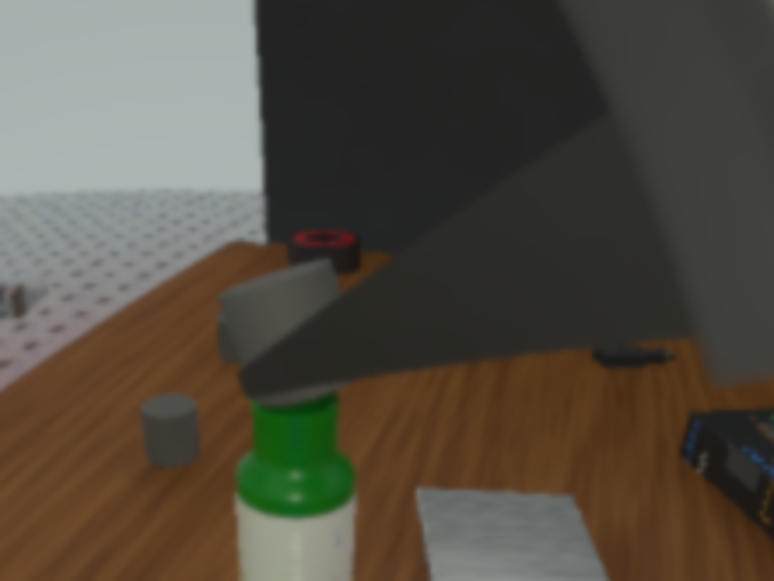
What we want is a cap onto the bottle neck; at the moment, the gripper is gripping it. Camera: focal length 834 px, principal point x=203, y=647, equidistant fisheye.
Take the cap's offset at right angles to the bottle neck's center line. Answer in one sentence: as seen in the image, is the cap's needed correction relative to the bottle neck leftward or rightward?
Its needed correction is leftward.
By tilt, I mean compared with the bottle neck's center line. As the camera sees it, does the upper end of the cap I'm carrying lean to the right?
No
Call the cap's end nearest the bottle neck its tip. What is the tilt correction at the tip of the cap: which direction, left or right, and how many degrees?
Left, 17°
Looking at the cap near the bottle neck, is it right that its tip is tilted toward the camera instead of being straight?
Yes
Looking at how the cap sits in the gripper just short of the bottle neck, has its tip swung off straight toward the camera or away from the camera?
Its tip has swung 11° toward the camera.
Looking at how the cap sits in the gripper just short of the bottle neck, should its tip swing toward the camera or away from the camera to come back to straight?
Its tip should swing 11° away from the camera.
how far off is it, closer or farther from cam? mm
closer, 3.3 mm
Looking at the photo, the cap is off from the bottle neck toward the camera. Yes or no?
Yes
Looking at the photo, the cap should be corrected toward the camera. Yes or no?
No
